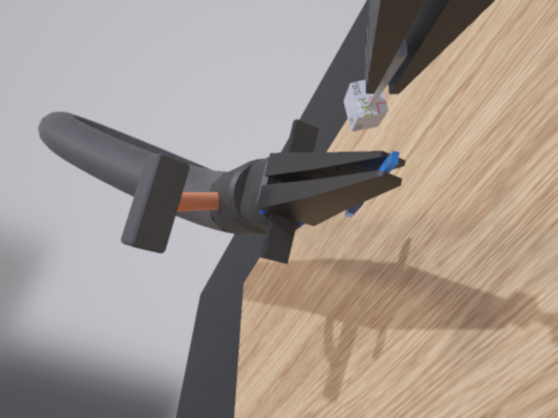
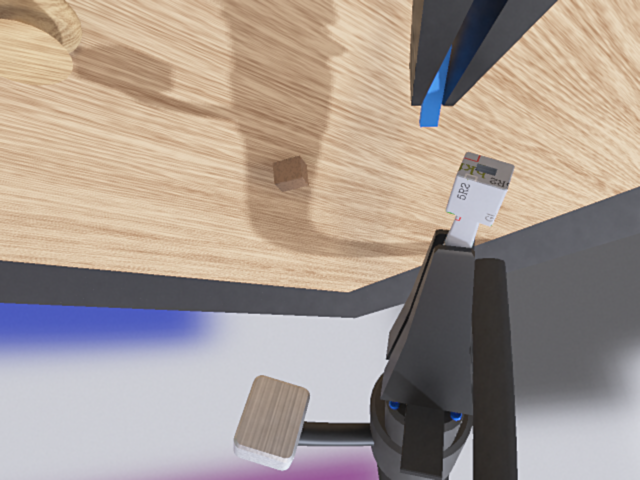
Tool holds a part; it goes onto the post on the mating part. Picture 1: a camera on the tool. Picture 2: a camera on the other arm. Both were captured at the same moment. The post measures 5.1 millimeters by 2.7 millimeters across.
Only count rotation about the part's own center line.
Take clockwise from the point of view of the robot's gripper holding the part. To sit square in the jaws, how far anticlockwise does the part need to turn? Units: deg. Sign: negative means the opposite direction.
-14
